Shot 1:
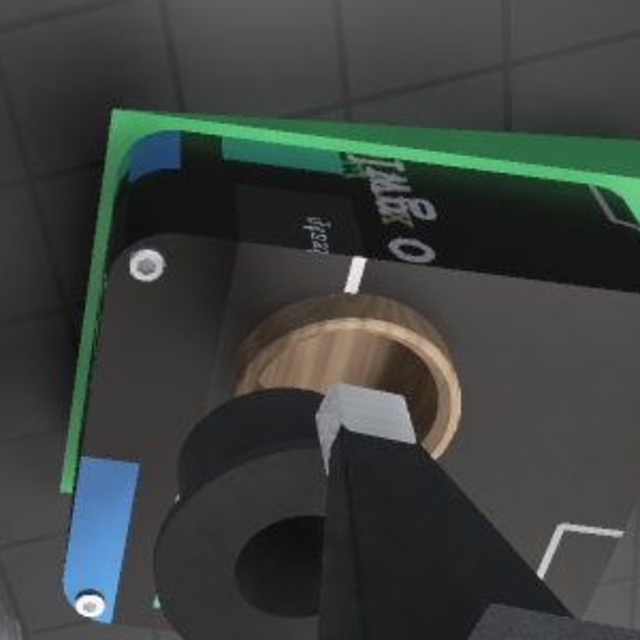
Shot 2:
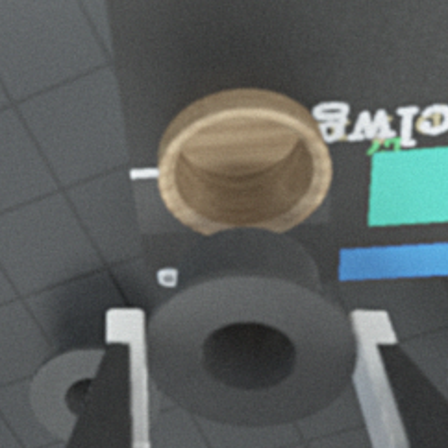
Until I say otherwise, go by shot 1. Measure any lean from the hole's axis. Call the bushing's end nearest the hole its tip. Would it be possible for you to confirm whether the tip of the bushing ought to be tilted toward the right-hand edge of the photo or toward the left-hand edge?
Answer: It ought to be tilted toward the right-hand edge.

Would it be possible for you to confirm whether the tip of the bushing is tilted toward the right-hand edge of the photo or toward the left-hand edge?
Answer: It is tilted toward the left-hand edge.

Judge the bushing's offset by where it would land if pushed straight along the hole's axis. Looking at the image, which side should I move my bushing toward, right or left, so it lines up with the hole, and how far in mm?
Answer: Right, 12 mm

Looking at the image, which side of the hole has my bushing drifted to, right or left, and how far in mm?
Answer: Left, 12 mm

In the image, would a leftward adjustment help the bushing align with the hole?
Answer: No

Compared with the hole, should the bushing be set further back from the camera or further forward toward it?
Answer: Further back

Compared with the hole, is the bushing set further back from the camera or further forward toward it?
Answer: Further forward
